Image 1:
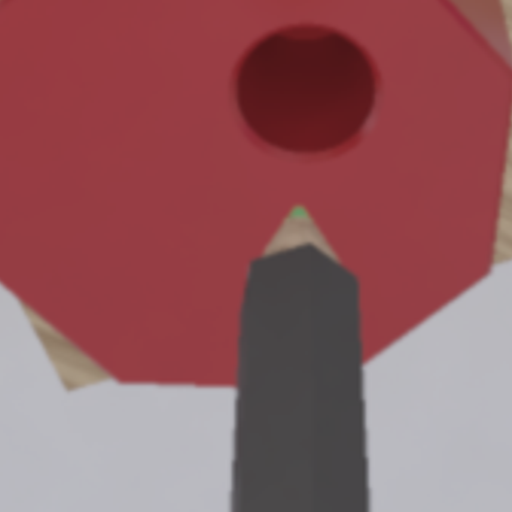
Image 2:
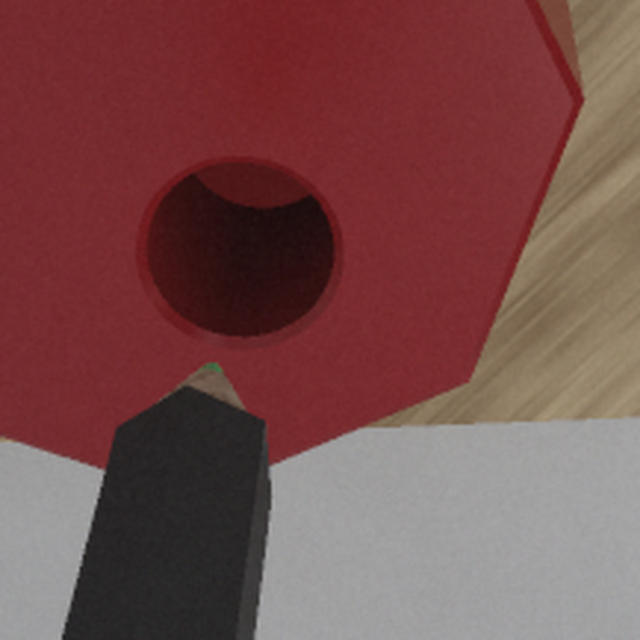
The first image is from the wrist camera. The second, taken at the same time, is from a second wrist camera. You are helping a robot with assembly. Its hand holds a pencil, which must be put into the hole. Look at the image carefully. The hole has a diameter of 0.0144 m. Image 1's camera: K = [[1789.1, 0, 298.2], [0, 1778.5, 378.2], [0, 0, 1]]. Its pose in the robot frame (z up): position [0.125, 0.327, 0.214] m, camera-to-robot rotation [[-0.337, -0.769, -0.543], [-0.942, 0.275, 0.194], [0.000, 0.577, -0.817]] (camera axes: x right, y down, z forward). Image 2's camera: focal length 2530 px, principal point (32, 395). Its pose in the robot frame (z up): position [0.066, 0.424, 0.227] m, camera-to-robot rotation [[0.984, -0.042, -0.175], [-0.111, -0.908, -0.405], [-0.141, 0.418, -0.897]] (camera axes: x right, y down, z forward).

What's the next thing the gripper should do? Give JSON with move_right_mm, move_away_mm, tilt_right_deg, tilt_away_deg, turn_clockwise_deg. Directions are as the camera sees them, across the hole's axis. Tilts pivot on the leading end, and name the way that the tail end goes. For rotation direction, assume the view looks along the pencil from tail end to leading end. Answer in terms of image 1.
{"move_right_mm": 0.7, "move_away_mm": -0.5, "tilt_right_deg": 0, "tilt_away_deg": 0, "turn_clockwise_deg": 0}
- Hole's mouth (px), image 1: (305, 94)
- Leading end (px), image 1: (298, 211)
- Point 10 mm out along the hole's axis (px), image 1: (306, 140)
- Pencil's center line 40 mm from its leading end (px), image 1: (298, 481)
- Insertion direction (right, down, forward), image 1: [0.00, -0.58, 0.82]
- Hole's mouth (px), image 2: (239, 254)
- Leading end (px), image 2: (212, 369)
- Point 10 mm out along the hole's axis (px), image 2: (229, 304)
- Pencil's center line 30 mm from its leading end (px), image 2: (171, 584)
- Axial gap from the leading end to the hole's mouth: 23.3 mm
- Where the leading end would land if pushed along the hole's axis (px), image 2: (235, 244)
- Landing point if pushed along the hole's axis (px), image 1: (298, 98)
